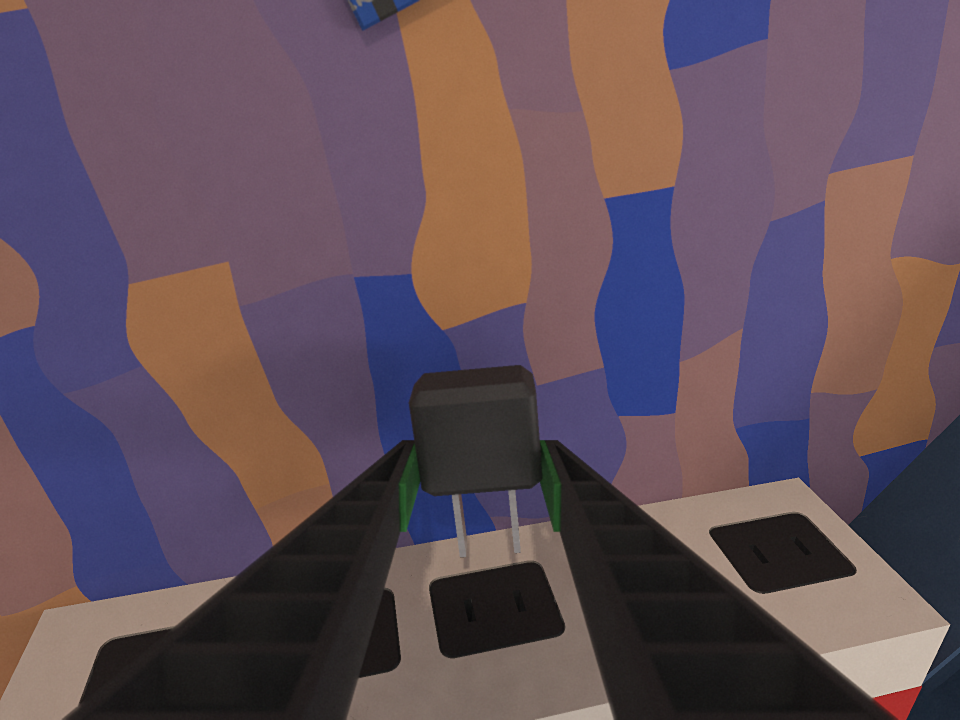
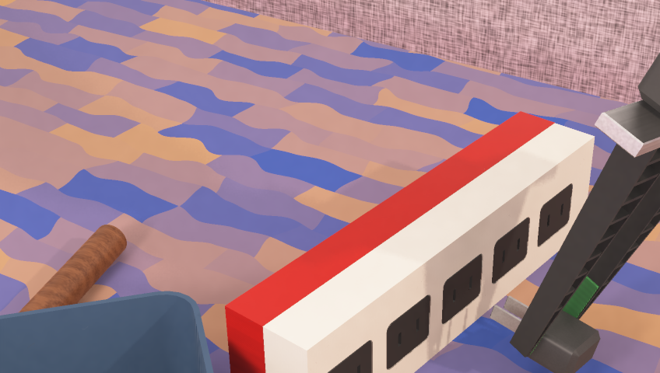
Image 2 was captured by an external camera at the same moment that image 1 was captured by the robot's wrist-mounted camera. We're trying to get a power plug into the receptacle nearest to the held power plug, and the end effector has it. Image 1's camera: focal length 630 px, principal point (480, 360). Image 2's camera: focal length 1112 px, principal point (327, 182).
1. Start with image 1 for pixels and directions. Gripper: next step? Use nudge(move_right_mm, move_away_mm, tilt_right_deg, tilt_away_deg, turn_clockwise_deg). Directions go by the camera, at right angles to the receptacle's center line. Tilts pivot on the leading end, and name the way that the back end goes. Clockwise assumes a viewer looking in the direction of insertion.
nudge(0.6, -0.4, 4, -9, -12)
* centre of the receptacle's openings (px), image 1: (494, 605)
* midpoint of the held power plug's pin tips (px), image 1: (490, 547)
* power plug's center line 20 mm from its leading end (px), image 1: (482, 473)
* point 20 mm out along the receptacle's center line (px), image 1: (492, 546)
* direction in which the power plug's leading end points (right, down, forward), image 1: [0.10, 0.94, 0.33]
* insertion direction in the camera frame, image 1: [0.03, 0.88, 0.48]
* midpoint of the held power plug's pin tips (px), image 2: (499, 306)
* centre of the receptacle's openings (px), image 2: (462, 289)
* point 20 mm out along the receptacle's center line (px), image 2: (500, 306)
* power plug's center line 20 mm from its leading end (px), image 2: (538, 329)
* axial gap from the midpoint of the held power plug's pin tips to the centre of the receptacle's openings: 19.2 mm
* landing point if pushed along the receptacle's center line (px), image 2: (463, 289)
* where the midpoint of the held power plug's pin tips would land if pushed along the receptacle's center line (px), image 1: (492, 604)
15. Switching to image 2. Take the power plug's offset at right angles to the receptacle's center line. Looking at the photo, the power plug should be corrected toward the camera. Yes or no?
Yes
